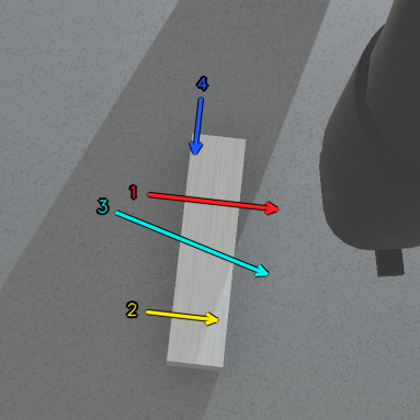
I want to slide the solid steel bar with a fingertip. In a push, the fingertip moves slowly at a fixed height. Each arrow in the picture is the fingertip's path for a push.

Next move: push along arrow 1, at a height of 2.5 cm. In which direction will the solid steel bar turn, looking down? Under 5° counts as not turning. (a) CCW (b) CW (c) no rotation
b
